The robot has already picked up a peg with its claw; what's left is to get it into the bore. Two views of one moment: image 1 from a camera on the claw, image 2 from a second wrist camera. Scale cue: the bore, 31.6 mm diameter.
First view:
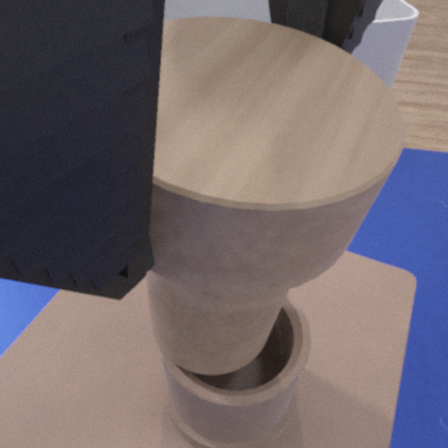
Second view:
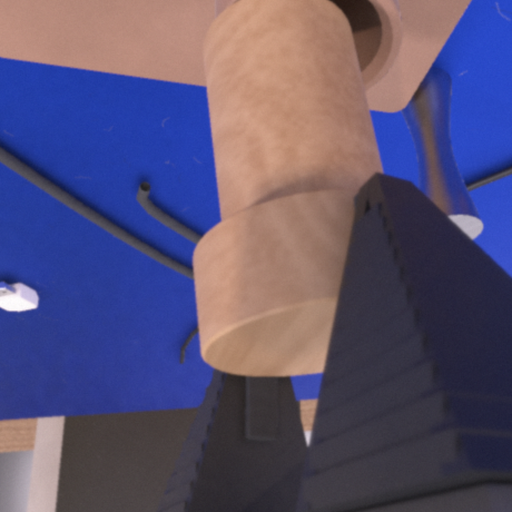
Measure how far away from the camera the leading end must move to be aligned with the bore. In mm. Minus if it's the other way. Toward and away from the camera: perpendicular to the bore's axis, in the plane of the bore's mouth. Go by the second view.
2
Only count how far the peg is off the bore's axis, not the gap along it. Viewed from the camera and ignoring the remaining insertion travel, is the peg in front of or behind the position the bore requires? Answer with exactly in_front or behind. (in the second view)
in_front
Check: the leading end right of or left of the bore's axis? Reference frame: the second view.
Left
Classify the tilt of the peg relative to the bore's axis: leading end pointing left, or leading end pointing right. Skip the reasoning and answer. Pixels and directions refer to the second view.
Left
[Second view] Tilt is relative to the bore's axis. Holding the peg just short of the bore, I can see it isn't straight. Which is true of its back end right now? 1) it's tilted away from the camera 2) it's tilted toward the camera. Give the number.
1
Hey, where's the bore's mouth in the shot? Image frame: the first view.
(235, 328)
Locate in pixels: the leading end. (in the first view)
(211, 316)
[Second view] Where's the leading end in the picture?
(278, 49)
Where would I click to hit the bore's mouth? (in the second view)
(309, 48)
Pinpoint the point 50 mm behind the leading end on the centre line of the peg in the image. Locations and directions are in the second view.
(314, 266)
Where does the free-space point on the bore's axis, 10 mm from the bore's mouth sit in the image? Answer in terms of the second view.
(312, 84)
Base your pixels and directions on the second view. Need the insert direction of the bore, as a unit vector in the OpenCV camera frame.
[-0.07, -0.91, 0.42]
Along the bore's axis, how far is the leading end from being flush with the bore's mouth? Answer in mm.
2 mm
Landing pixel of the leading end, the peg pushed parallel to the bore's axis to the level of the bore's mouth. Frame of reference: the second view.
(277, 43)
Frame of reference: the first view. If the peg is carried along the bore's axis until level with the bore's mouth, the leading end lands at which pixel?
(211, 319)
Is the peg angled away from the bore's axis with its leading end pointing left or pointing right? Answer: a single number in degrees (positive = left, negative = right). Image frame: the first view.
5
